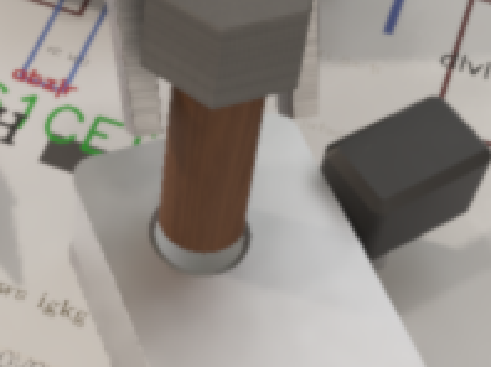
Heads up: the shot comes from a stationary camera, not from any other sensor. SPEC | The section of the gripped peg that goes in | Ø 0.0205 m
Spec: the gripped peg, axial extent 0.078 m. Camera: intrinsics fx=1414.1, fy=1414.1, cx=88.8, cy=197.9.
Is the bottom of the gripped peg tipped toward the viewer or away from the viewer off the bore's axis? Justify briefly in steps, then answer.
If it were straight, the gripped peg would be seen about 35° from end-on
It's seen about 40° from end-on
Its tail end leans 40 - 35 = 5° away from the viewer, so its bottom points toward the viewer
Final answer: toward

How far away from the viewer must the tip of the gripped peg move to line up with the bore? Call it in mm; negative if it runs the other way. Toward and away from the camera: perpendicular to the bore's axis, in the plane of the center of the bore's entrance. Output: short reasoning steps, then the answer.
Bottom at [201, 225], bore at [199, 232]
Gap along the axis ≈ 2.0 mm
Pushed straight in, it lands at [200, 229]
Its miss has a component of 3.0 px away from the viewer
Scale that way ≈ 3.49 px/mm
Offset = 3.0 / 3.49 = 0.9 mm
Final answer: -0.9

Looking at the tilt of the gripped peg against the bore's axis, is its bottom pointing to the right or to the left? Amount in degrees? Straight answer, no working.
right, 2 degrees

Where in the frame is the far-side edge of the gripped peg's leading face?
[206, 199]

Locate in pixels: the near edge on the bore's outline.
[192, 269]

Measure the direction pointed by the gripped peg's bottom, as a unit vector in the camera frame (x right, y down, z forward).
[-0.02, 0.66, 0.75]

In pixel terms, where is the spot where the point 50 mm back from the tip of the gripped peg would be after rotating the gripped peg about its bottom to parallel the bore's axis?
[227, 90]
